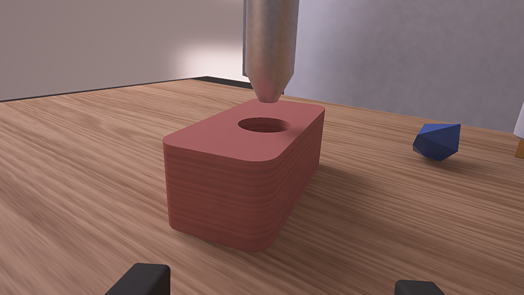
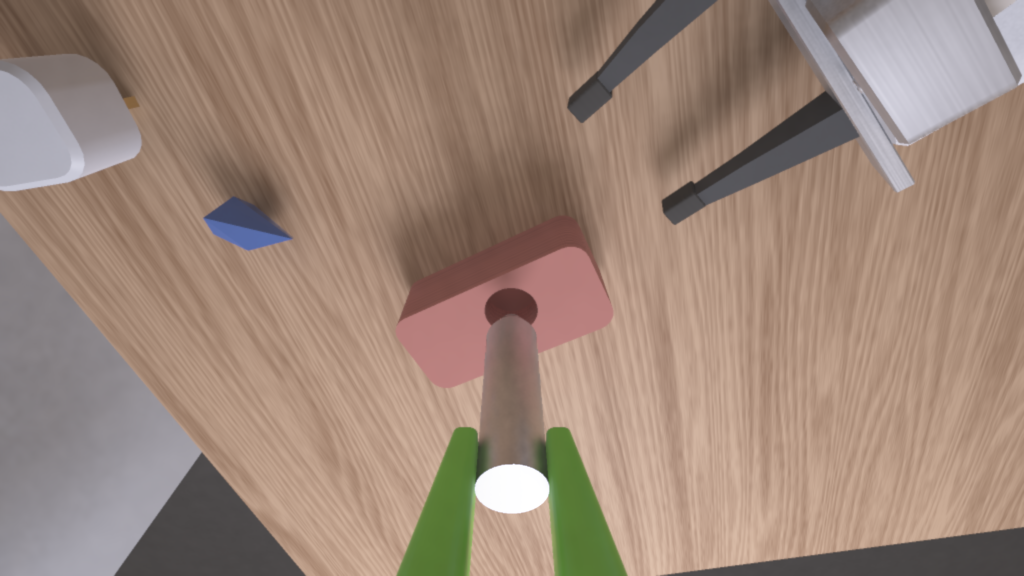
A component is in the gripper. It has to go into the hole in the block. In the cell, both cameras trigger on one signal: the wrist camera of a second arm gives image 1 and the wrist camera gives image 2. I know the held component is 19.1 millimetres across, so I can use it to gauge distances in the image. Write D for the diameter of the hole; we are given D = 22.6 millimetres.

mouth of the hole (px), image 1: [264, 124]
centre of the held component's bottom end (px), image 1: [268, 101]
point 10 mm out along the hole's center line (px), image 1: [265, 100]
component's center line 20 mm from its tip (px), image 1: [270, 49]
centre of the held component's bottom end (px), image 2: [511, 321]
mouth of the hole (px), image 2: [511, 311]
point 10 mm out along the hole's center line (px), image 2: [511, 324]
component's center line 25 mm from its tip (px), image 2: [511, 361]
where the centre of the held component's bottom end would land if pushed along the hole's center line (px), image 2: [511, 307]
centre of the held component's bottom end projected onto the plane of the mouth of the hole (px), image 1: [266, 125]

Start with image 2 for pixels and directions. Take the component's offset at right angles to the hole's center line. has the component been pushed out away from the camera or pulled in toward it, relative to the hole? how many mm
pulled in toward the camera, 2 mm

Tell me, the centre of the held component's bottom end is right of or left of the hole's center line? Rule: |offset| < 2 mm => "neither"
neither

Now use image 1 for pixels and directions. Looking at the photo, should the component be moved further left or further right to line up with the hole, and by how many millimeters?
Further left, 1 mm

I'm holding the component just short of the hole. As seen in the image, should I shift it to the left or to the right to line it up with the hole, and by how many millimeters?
To the left, 1 mm
